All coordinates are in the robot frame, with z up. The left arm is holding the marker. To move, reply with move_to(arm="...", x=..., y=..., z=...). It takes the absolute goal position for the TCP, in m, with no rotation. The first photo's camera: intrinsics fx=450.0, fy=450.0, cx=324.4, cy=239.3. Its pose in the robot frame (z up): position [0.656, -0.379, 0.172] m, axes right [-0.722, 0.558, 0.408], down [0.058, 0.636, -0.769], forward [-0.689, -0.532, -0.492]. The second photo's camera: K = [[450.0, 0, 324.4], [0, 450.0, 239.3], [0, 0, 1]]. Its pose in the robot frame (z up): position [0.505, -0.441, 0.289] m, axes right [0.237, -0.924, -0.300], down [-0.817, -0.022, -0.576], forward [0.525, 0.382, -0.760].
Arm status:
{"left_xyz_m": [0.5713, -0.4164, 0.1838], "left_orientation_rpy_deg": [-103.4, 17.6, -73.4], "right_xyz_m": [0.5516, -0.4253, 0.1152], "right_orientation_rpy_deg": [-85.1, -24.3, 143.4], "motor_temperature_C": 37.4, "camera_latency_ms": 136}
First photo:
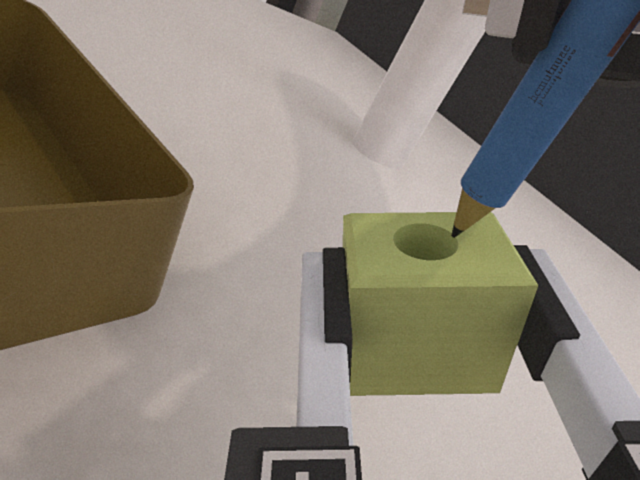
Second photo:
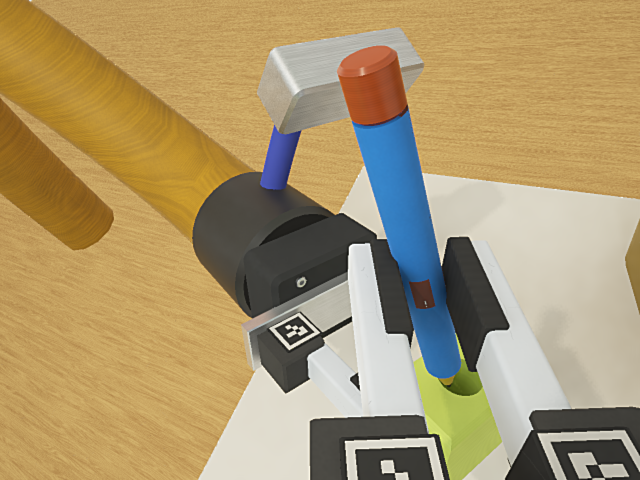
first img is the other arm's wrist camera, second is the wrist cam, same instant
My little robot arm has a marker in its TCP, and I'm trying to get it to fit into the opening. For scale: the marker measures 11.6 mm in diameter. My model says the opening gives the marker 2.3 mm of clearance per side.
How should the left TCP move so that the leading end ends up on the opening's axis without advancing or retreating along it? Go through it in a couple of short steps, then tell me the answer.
Now at [0.5713, -0.4164, 0.1838]
Move by [0.0055, -0.0033, -0.0029]
x: 0.5713 + 0.0055 = 0.5768
y: -0.4164 - 0.0033 = -0.4197
z: 0.1838 - 0.0029 = 0.1809
=> move_to(arm="left", x=0.5768, y=-0.4197, z=0.1809)
